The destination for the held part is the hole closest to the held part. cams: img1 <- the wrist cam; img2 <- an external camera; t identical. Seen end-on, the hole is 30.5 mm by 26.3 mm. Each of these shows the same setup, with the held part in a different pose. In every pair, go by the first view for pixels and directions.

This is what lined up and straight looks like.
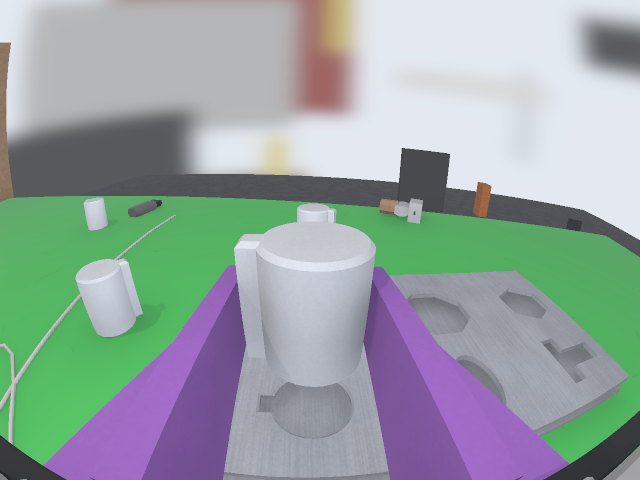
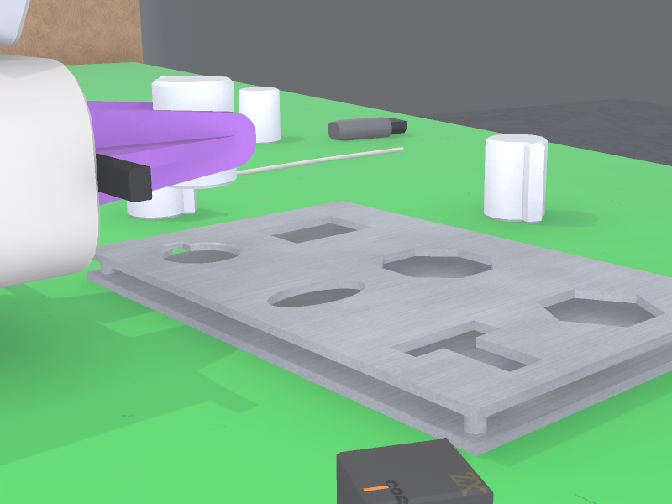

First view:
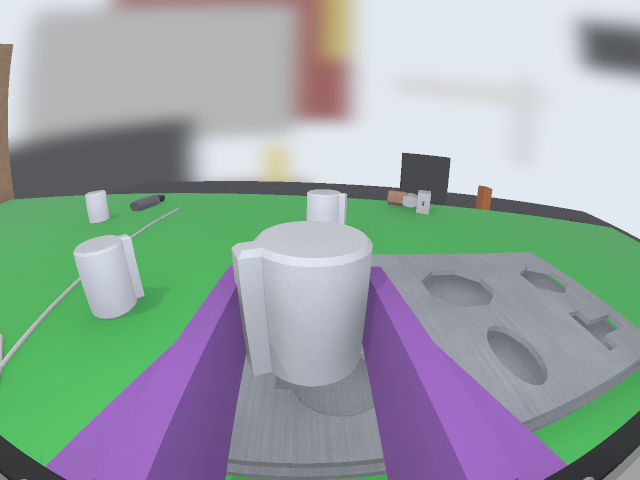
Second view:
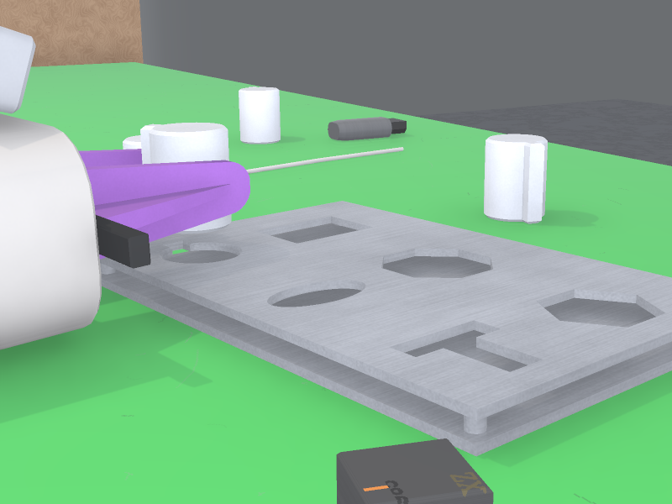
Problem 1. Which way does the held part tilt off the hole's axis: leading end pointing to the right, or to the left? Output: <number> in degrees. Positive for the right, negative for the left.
0
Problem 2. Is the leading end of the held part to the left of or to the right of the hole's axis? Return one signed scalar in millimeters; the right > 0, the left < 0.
-8.0
